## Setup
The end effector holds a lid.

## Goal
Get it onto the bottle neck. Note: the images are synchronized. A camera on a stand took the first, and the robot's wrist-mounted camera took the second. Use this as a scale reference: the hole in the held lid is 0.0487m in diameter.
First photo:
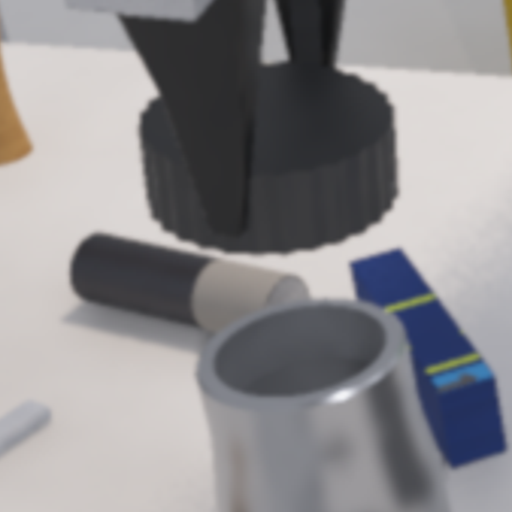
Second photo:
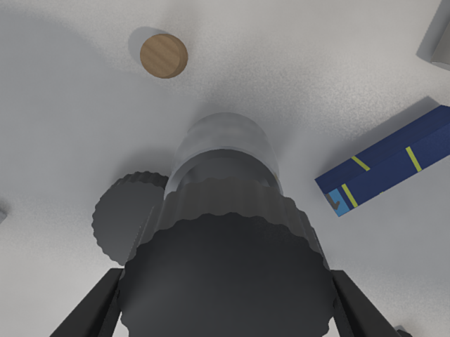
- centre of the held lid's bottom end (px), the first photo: (274, 194)
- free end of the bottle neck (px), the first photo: (300, 349)
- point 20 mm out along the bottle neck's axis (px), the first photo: (283, 273)
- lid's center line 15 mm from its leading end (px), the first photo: (269, 132)
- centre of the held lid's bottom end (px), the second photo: (226, 260)
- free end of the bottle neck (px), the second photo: (223, 205)
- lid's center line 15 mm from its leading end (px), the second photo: (226, 296)
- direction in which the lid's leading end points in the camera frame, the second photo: [0.01, -0.39, 0.92]
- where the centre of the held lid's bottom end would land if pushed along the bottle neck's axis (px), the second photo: (227, 208)
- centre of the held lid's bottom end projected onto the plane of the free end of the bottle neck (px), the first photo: (307, 346)
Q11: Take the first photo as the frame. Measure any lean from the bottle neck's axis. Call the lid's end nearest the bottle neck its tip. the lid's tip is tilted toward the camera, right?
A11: no
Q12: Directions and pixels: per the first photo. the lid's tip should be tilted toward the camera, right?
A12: yes
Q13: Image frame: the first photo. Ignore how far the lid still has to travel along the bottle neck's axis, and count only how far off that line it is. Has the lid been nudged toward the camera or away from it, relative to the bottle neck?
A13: Away from it
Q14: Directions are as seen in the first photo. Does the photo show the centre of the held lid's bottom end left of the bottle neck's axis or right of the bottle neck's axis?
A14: right
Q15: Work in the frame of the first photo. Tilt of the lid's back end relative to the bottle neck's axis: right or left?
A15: right
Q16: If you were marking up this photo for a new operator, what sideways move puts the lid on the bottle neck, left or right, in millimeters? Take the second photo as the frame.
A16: Left, 2 mm
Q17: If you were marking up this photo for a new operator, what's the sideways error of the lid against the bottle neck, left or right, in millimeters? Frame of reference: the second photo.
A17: Right, 2 mm
